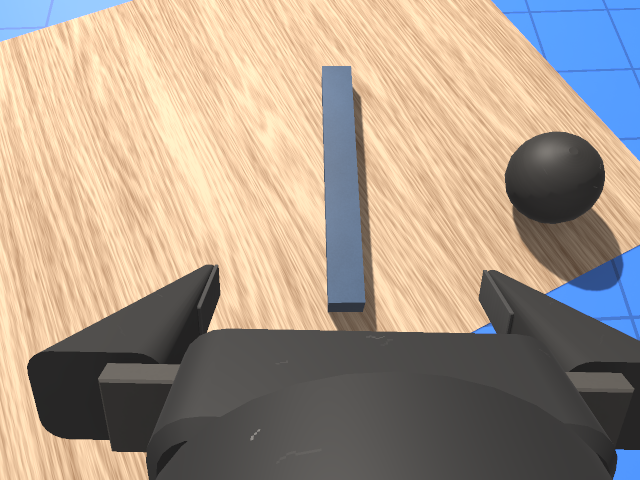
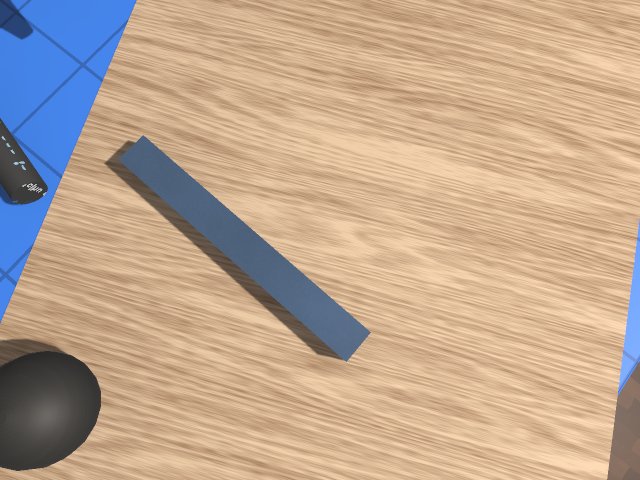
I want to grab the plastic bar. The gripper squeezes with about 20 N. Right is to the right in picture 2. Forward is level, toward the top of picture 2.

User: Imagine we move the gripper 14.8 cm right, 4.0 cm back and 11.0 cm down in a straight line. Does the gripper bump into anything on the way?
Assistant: Yes.
